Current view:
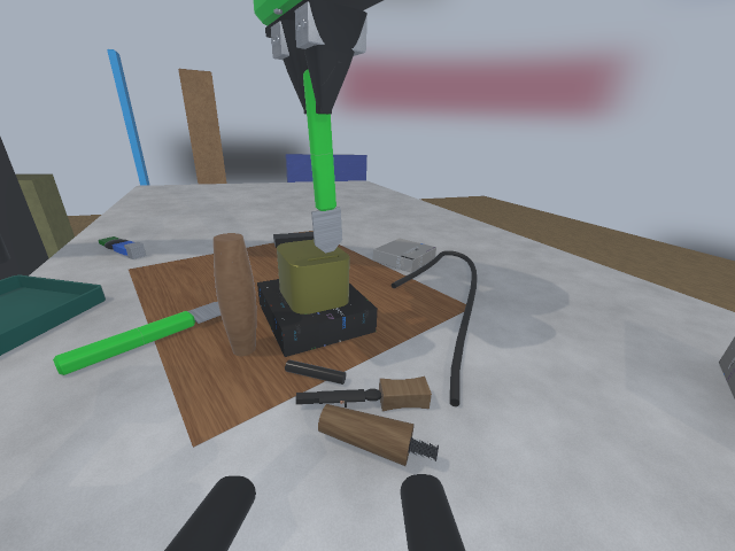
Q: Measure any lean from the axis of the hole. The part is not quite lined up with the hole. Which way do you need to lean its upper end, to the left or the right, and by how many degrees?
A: To the right, 4°

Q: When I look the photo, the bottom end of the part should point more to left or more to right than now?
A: left

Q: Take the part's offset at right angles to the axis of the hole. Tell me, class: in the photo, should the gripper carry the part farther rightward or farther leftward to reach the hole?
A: It should carry it farther leftward.
